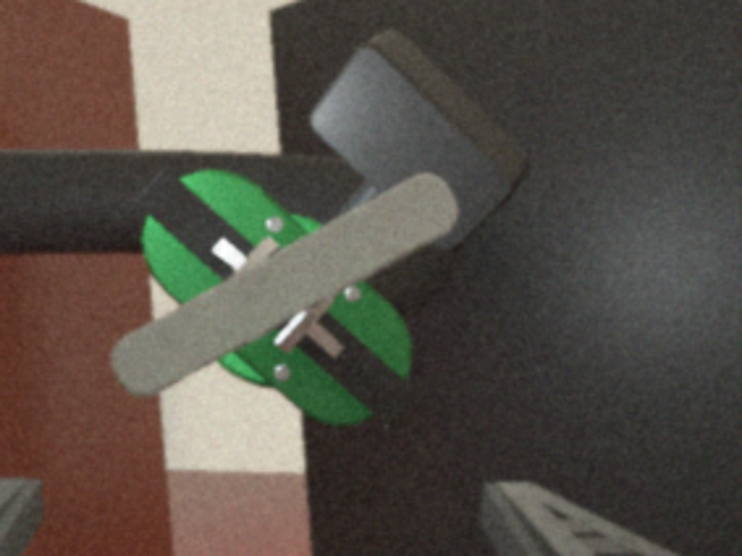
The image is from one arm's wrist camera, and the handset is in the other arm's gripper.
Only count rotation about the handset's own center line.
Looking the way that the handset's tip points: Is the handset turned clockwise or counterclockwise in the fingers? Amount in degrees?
counterclockwise, 19 degrees
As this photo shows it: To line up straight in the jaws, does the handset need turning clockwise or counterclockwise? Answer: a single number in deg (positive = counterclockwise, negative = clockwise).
19
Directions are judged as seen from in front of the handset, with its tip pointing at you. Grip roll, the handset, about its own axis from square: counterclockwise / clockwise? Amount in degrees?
clockwise, 19 degrees
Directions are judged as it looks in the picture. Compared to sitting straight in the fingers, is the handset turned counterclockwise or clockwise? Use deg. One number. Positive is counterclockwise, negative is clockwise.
-19
